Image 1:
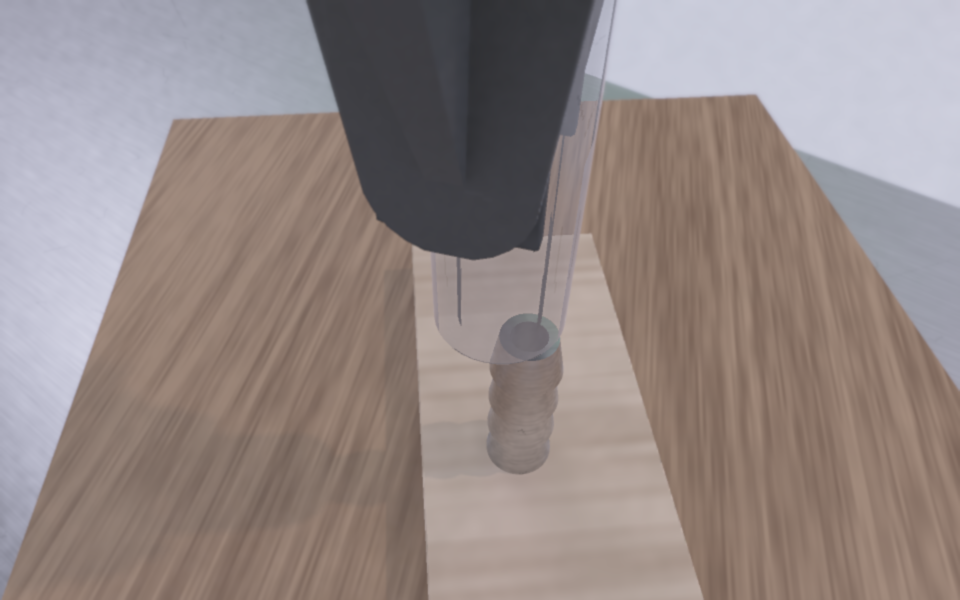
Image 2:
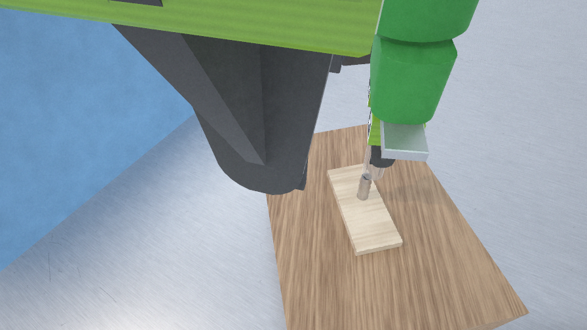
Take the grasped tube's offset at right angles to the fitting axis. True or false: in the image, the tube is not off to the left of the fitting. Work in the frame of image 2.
True

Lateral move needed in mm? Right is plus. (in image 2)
-3 mm

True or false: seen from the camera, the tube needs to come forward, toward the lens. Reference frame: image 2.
True

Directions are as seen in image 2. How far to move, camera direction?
1 mm toward the camera.
